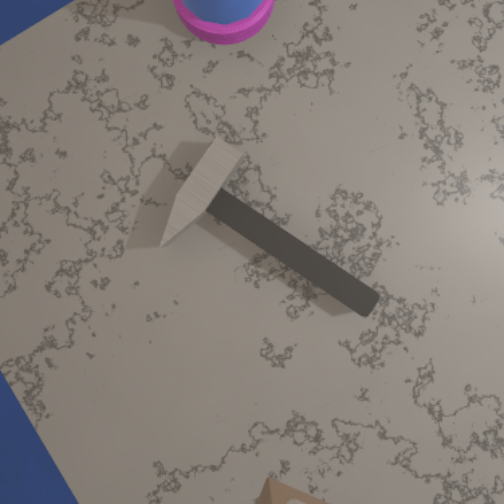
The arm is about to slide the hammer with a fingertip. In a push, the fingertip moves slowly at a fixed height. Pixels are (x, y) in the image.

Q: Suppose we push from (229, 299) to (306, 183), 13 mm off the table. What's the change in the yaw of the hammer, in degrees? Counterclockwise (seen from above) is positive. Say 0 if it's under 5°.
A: 54
